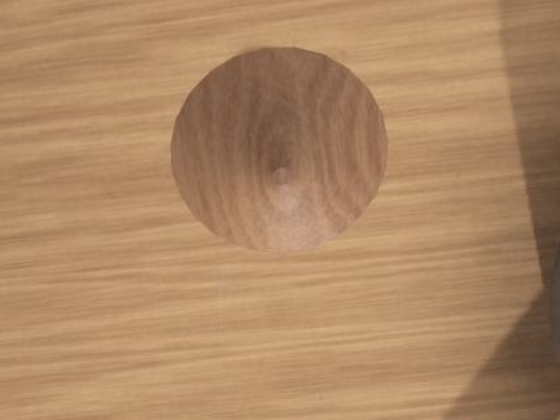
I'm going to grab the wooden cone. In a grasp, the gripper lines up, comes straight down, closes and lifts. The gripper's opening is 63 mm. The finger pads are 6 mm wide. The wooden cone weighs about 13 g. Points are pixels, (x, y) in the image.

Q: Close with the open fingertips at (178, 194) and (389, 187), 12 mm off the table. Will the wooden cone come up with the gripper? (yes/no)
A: no
